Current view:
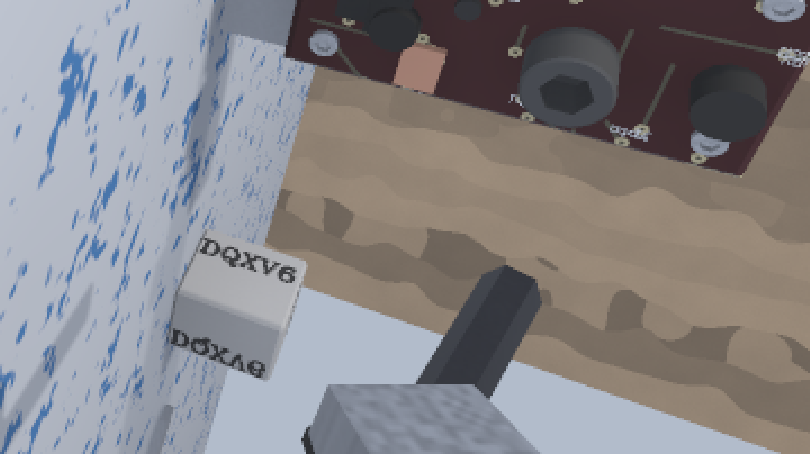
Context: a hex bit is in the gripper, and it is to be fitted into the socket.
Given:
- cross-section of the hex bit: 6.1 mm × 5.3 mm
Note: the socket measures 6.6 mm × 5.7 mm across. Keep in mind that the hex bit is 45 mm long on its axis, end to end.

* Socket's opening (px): (566, 94)
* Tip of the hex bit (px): (513, 286)
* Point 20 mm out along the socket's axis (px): (553, 185)
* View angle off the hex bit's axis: 40.6°
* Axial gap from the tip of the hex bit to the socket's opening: 41.8 mm
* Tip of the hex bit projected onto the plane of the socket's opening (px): (548, 77)
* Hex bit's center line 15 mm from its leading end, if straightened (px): (496, 388)

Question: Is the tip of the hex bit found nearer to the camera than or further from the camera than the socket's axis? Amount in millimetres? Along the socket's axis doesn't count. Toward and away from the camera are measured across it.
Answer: Nearer, 2.3 mm

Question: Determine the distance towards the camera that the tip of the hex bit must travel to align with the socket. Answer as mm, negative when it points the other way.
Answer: -2.3

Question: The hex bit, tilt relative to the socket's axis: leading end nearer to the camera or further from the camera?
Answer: Further

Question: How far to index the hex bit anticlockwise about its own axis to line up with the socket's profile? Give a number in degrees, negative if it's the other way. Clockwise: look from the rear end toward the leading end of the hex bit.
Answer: 2.4
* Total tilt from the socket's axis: 11.8°
